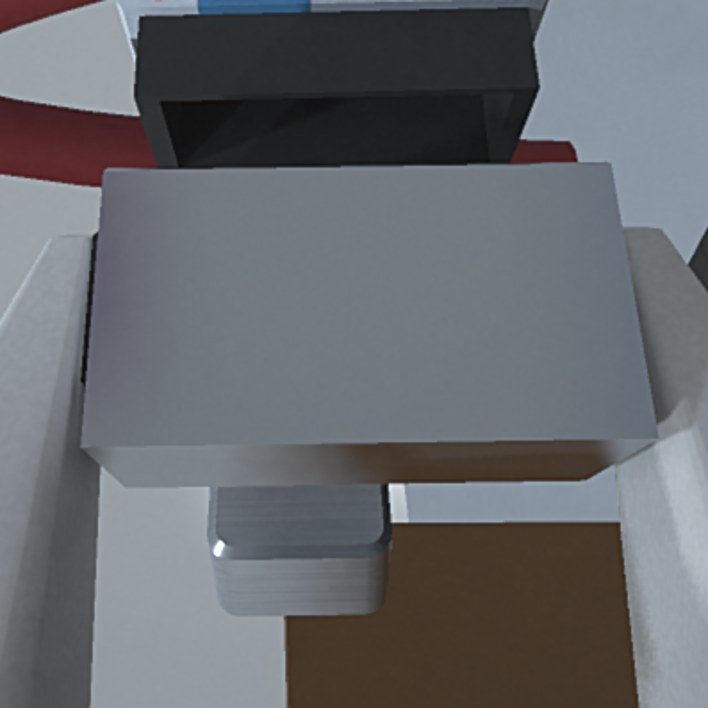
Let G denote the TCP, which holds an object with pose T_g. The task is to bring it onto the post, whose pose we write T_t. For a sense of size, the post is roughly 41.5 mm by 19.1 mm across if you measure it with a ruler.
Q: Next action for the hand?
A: Move the object 0.0014 m to the left and 0.0043 m further from the camera. Then guide it straight on.

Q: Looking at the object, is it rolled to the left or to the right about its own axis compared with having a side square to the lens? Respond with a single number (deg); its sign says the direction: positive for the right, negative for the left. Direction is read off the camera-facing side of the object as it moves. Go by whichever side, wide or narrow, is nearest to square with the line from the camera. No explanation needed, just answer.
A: 3

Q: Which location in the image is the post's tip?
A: [335, 133]

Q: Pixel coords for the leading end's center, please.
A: [351, 212]

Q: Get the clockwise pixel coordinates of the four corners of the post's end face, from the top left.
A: [133, 96], [540, 87], [509, 165], [159, 172]

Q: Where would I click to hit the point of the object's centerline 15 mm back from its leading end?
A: [357, 361]

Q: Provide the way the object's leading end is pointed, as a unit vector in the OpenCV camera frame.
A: [-0.01, -0.88, 0.47]

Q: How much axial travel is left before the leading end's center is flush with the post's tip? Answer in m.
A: 0.0112 m

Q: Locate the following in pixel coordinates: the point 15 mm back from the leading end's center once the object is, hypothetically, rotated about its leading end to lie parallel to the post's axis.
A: [357, 361]

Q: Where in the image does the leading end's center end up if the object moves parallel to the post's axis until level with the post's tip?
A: [347, 114]

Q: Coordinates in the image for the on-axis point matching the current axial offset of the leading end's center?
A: [338, 228]
